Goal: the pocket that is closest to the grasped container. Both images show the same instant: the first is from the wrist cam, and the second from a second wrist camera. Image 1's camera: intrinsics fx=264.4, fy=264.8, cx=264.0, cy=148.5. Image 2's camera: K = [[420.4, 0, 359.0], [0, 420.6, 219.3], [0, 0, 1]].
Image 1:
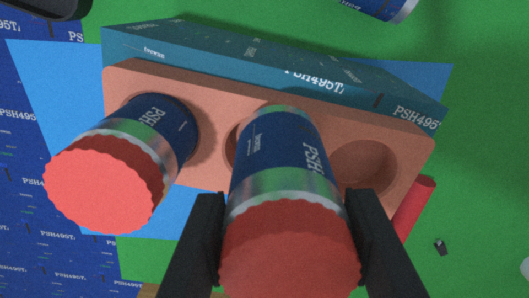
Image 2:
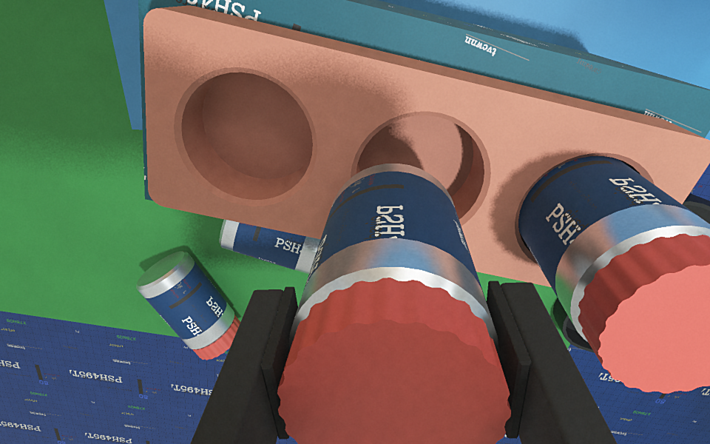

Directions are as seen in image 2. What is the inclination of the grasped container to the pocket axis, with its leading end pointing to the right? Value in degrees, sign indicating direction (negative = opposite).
+1
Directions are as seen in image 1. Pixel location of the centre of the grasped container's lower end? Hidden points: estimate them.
(278,140)
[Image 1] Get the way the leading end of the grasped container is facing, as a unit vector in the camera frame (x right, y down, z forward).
[0.01, -0.53, 0.85]
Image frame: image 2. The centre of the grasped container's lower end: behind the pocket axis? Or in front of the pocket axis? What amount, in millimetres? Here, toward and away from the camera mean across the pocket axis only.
behind, 11 mm
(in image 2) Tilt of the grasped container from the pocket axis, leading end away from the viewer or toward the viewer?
away
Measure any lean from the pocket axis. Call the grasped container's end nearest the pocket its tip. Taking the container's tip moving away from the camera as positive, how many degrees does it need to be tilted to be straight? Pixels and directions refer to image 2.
-4°
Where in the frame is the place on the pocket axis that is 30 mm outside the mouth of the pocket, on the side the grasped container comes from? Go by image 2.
(428,222)
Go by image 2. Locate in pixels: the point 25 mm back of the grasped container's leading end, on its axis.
(392,257)
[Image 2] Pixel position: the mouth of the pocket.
(419,180)
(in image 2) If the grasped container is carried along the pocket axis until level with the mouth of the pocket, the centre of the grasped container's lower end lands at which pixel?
(391,211)
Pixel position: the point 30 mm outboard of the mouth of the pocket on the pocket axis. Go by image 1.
(259,183)
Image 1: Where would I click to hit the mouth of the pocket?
(262,153)
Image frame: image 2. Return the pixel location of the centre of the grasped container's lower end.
(392,221)
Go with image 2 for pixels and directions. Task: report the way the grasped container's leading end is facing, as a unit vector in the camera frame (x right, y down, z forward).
[0.07, -0.42, 0.90]
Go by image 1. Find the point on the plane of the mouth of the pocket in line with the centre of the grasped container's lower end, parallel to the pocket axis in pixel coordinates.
(278,134)
